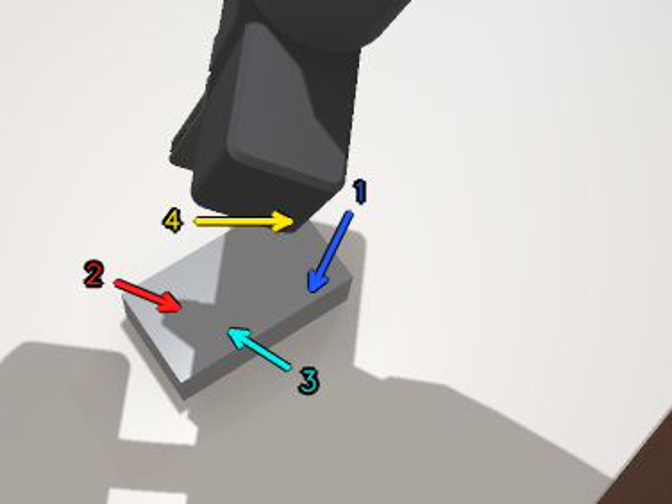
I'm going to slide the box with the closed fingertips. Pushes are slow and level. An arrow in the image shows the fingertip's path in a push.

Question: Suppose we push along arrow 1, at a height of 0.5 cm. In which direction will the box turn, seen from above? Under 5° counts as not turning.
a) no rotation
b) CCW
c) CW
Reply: c
